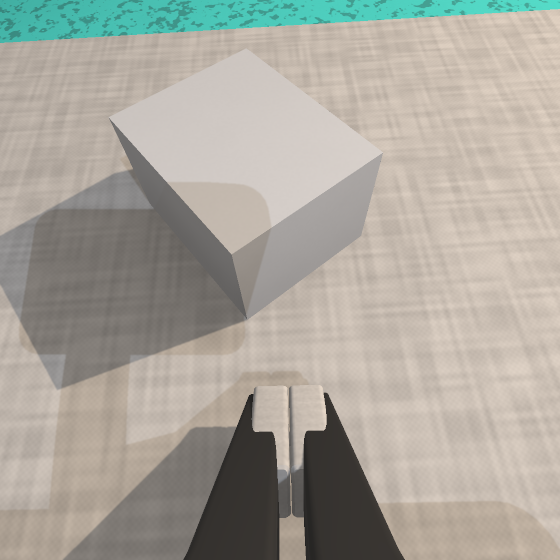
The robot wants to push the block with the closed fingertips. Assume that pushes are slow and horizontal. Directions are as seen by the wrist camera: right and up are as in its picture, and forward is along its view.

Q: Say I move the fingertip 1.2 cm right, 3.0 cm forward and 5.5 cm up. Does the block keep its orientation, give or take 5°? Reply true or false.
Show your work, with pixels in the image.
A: The push goes from [288, 407] to [326, 184].
In the image, it goes mostly up.
The center of mass is at [246, 182]. Projected to the push's height, it's at [250, 204].
The push's line passes right of the center of mass.
Pushing up, right of the center of mass, turns it counterclockwise.
Answer: false

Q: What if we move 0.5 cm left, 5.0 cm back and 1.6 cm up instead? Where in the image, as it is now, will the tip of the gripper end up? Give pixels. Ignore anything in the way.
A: [244, 404]

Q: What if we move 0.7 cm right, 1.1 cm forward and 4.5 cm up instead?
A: [316, 210]
